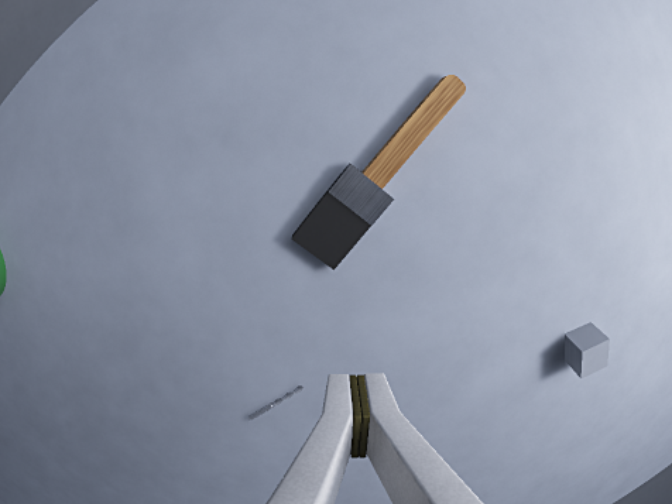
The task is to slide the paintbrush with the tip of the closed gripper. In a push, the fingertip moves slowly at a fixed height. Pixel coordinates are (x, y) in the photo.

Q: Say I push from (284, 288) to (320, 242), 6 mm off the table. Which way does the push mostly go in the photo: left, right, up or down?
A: up

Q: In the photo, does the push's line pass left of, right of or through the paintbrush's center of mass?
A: Through it

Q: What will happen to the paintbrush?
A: It slides along with almost no turn.
